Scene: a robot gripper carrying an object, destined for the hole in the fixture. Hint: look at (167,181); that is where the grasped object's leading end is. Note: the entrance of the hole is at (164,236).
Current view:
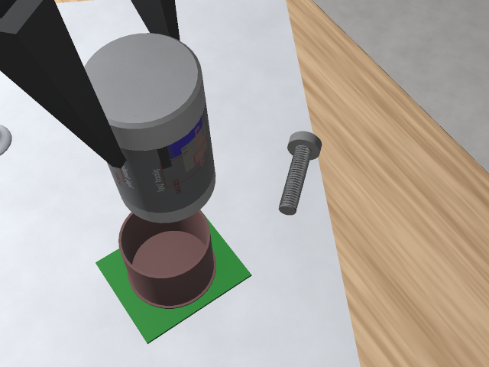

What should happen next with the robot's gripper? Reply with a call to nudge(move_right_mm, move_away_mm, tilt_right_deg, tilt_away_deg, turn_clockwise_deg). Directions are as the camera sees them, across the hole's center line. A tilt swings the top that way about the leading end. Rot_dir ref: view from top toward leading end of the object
nudge(-10.7, 8.4, 2, 3, 0)
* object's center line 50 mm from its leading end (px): (156,137)
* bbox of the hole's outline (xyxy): [121, 199, 207, 275]
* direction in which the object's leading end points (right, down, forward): [0.03, 0.51, 0.86]
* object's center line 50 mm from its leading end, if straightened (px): (158,134)
